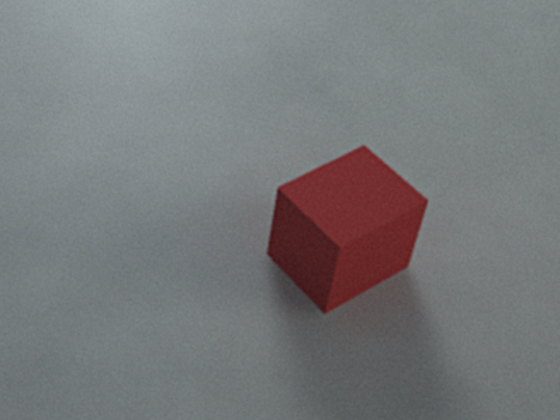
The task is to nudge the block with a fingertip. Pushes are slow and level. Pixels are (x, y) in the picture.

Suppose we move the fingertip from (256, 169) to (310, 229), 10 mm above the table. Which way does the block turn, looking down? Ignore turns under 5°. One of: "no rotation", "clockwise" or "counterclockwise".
counterclockwise
